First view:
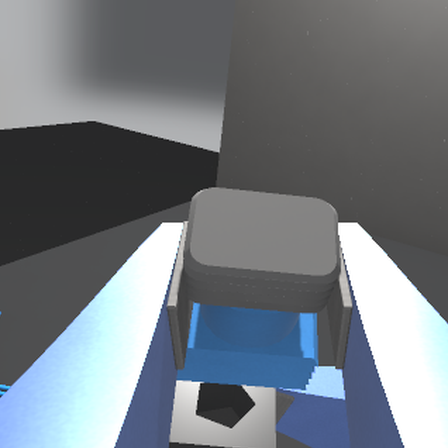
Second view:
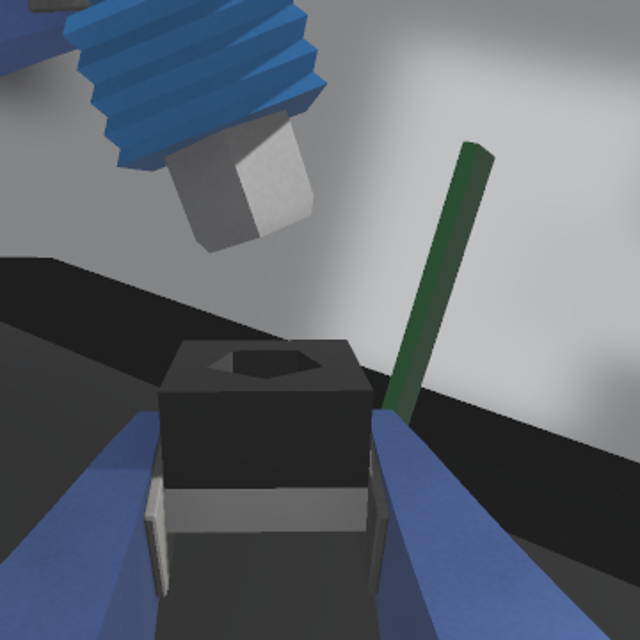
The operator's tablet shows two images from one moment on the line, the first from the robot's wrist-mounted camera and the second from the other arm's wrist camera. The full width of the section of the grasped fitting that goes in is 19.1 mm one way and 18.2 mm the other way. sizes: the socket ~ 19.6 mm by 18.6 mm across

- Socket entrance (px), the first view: (223,401)
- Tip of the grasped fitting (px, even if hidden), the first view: (239,356)
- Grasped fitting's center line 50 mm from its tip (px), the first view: (257,264)
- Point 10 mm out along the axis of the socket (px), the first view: (226,380)
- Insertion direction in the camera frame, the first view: [-0.13, 0.83, 0.54]
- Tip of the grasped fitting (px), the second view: (259,233)
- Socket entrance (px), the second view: (265,362)
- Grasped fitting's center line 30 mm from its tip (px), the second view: (187,28)
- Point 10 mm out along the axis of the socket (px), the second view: (264,304)
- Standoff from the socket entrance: 21.7 mm
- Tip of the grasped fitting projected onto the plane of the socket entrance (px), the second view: (261,366)
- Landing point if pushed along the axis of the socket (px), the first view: (232,403)
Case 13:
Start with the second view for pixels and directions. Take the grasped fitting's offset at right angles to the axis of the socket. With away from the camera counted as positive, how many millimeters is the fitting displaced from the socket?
-2.6 mm
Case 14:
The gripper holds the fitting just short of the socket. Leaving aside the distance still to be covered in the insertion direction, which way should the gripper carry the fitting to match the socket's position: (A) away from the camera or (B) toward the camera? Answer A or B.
A
